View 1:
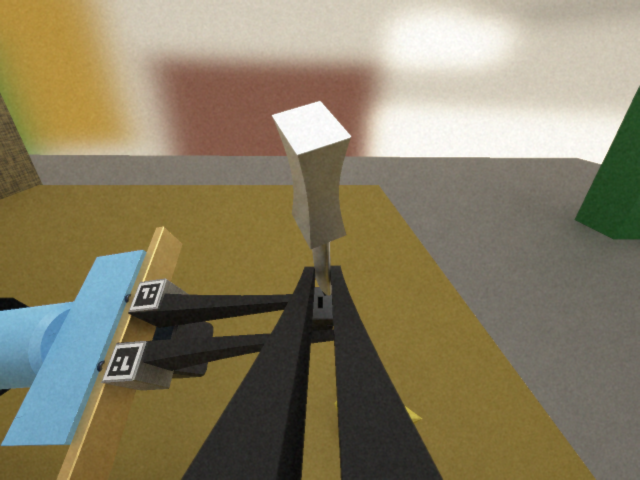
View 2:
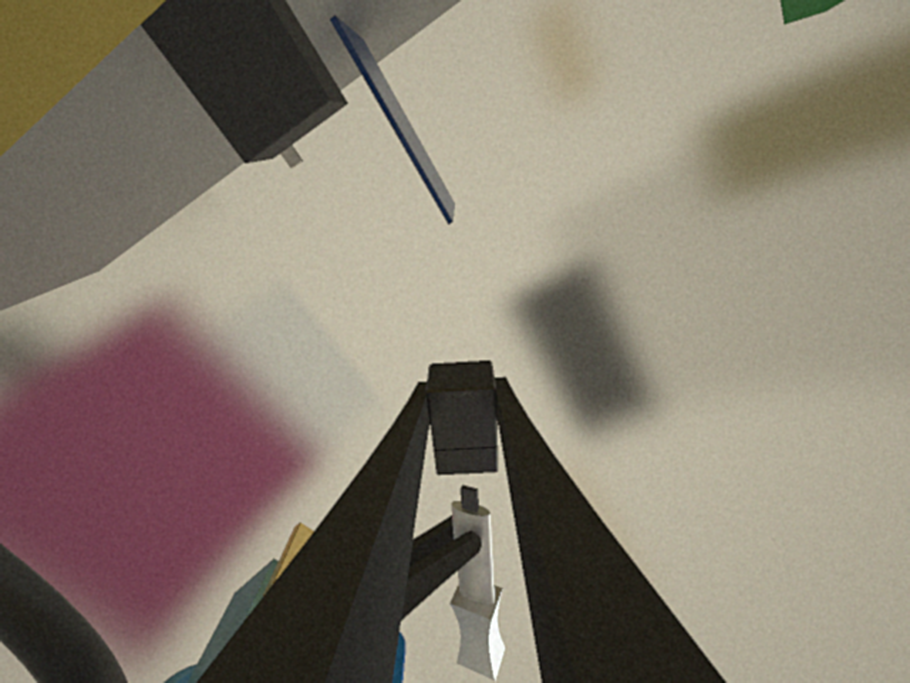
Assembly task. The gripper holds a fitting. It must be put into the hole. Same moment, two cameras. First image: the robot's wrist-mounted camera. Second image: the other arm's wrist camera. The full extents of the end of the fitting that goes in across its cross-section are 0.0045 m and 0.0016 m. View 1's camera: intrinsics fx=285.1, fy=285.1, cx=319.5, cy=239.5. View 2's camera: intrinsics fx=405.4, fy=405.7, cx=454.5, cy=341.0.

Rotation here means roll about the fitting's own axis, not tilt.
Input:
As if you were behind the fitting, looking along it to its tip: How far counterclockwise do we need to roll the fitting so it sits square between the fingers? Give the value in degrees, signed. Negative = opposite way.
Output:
-23
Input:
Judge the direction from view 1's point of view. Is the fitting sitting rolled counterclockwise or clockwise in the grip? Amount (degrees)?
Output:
23 degrees counterclockwise
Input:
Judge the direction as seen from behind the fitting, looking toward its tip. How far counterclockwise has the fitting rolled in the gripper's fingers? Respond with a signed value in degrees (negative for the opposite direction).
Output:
23
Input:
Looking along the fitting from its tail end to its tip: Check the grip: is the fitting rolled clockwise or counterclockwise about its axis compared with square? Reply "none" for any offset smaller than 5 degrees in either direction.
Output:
Counterclockwise
